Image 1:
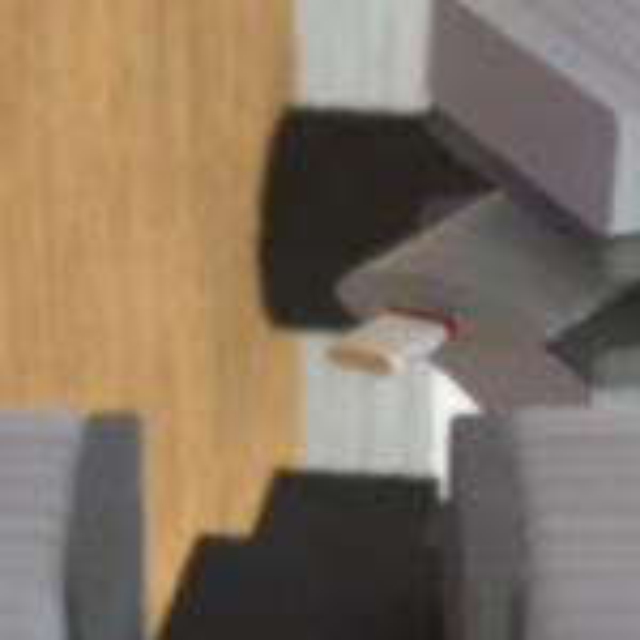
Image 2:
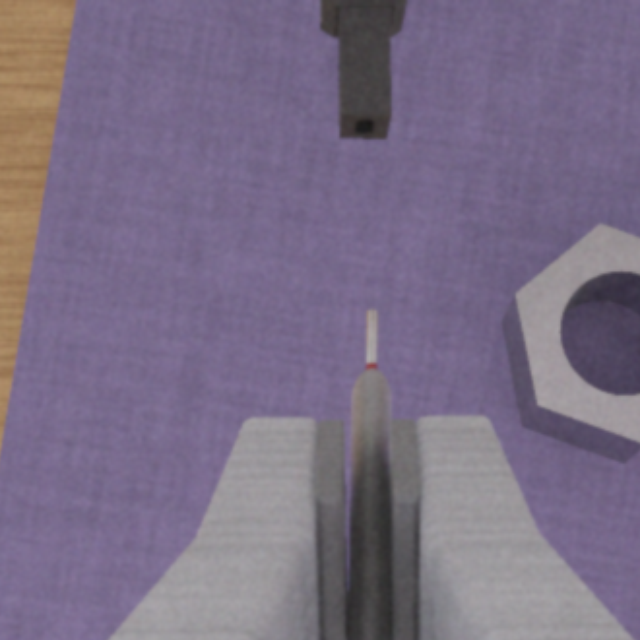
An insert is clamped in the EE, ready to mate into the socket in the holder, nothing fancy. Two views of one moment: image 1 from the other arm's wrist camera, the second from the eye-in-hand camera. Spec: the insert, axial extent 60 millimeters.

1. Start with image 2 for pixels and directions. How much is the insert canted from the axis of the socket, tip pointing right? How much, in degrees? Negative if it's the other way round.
1
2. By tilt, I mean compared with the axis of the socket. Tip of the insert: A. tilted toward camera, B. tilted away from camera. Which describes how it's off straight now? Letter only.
B
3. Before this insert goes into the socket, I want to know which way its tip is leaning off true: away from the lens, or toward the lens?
Away from the lens
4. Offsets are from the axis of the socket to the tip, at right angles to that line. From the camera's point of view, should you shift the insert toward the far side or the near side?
The near side
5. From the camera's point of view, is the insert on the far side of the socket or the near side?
The far side
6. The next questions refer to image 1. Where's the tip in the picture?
[358, 360]
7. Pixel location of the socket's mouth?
[357, 518]
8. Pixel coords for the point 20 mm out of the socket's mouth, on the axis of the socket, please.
[412, 341]
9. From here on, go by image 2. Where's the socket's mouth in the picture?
[364, 127]
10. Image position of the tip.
[371, 320]
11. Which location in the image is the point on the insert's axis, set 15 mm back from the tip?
[370, 479]
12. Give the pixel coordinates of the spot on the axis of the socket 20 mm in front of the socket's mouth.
[367, 364]
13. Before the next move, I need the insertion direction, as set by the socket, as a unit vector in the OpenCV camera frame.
[-0.01, -1.00, 0.03]
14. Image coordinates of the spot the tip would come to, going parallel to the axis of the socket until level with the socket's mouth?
[369, 134]
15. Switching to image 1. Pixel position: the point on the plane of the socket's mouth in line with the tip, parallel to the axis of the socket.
[309, 504]
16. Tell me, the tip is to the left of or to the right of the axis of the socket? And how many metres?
left, 0.0020 m
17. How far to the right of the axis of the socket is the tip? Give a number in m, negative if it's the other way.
-0.0020
